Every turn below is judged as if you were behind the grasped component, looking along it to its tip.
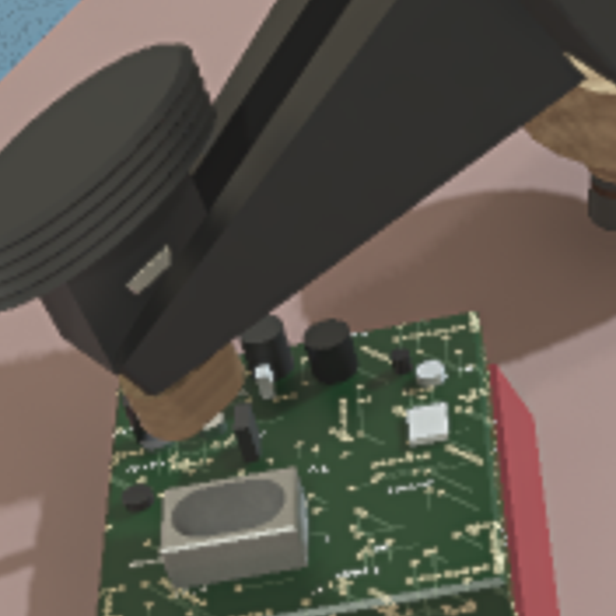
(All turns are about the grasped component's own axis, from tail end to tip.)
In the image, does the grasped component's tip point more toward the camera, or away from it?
Away

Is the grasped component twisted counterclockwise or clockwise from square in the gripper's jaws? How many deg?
23 degrees counterclockwise
